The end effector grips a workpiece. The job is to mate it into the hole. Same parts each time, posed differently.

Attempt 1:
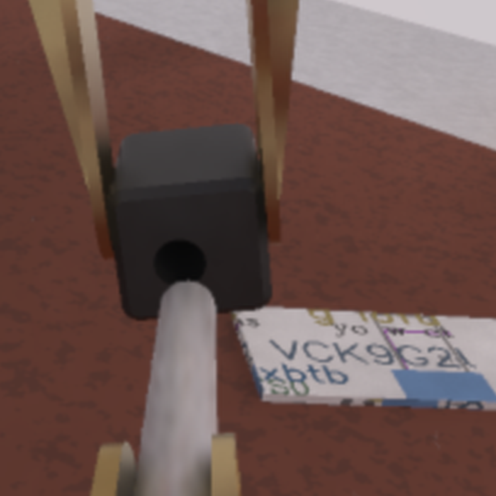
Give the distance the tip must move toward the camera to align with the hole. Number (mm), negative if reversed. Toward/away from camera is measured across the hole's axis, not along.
+0.6
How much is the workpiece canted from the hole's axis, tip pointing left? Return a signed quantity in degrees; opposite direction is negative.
-0.9
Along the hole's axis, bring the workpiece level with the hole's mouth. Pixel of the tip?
(188, 266)

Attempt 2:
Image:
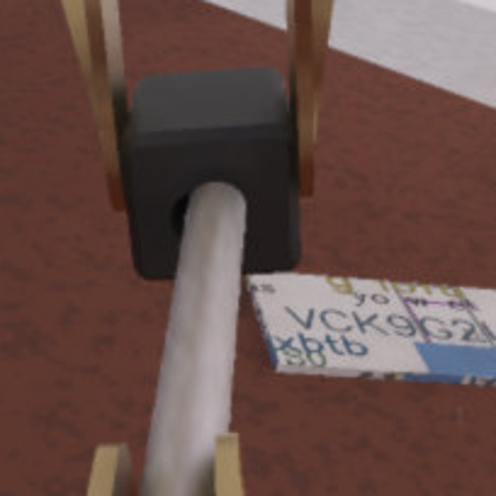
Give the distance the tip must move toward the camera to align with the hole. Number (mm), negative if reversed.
-3.8
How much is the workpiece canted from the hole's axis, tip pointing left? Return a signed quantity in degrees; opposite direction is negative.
-3.7
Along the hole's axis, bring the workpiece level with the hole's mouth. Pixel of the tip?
(216, 200)

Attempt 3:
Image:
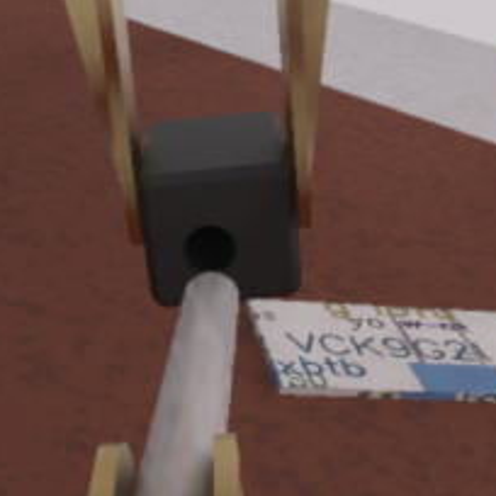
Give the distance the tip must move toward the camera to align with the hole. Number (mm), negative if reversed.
+1.6
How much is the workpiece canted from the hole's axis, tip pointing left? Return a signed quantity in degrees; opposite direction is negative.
-4.1
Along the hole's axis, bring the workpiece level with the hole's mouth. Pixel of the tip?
(210, 256)

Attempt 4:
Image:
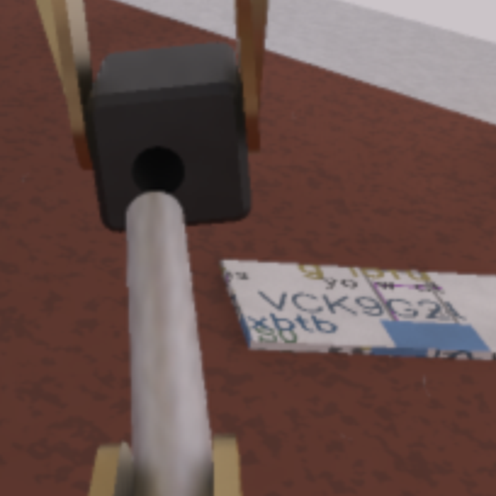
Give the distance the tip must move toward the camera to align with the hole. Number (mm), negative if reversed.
-0.1
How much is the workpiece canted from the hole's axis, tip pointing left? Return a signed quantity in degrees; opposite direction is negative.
+5.1
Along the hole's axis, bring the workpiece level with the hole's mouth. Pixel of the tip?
(159, 171)

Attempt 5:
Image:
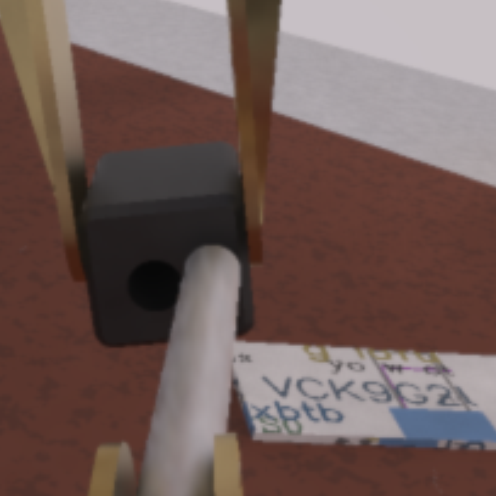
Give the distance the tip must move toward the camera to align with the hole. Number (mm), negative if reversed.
-5.7
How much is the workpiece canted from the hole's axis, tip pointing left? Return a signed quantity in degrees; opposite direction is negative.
-4.1
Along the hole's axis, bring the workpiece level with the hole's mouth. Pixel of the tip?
(212, 261)

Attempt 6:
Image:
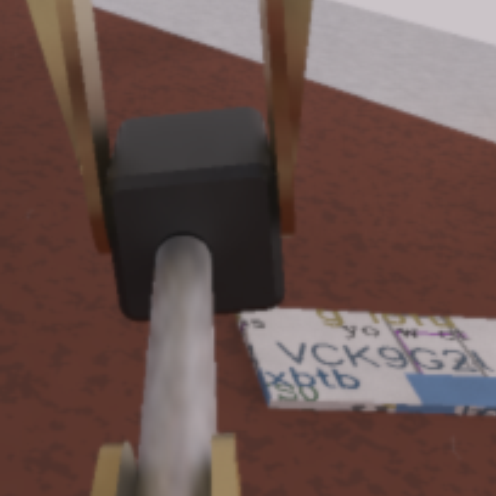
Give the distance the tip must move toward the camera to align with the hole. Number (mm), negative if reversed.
0.0
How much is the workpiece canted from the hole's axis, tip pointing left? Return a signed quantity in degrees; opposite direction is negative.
0.0
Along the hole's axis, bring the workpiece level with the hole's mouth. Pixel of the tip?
(183, 258)

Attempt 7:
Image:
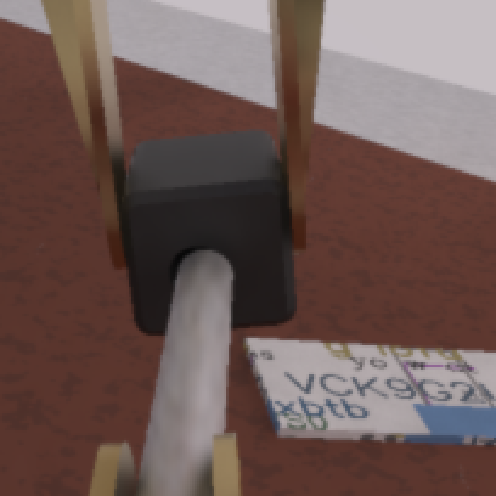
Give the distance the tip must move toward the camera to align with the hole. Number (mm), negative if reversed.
-1.1
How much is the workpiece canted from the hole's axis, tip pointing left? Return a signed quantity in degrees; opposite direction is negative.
-3.0
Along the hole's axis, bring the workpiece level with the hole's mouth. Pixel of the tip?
(205, 267)

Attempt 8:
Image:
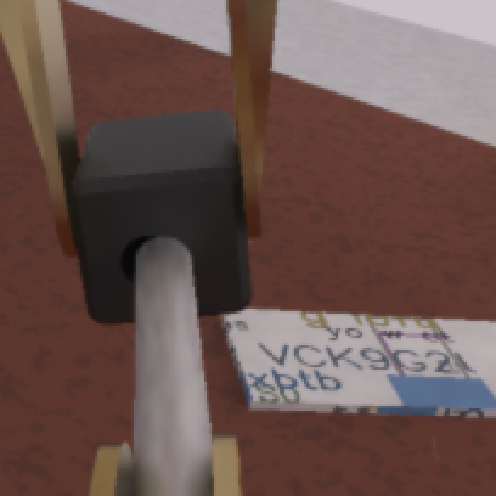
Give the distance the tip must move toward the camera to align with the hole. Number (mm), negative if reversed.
-0.5
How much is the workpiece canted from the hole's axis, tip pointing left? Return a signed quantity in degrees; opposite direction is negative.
+3.0
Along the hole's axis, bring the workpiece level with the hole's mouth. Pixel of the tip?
(163, 260)
